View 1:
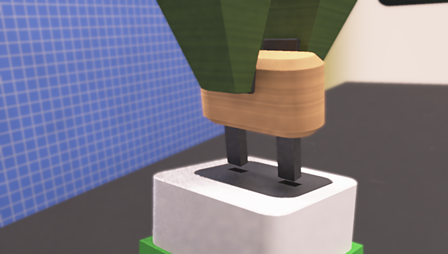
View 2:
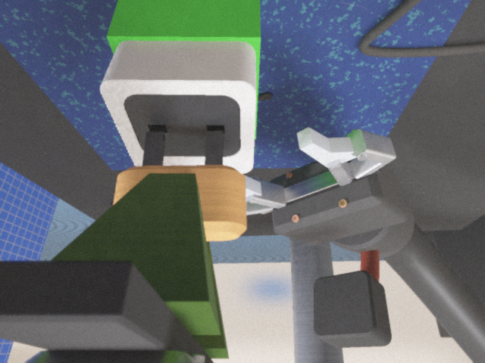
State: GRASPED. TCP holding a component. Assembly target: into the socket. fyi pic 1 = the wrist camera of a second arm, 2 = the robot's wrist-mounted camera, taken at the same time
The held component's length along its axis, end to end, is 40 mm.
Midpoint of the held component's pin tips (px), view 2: [185, 133]
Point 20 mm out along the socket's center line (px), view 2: [179, 171]
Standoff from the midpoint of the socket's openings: 2 mm
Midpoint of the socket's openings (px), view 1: [262, 176]
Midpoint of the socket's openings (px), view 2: [186, 129]
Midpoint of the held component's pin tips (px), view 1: [262, 170]
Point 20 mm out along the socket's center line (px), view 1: [265, 118]
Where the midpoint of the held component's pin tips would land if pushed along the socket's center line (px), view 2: [186, 129]
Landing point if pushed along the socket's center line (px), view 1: [262, 176]
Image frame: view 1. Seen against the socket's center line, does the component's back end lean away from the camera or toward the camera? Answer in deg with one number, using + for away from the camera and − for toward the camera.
-11
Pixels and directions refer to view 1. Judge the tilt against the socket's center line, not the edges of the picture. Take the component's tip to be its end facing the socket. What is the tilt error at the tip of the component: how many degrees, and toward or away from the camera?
11° away from the camera
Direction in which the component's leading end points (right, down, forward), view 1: [0.08, 0.95, 0.31]
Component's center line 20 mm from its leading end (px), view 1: [259, 114]
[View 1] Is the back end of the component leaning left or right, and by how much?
Left, 6°
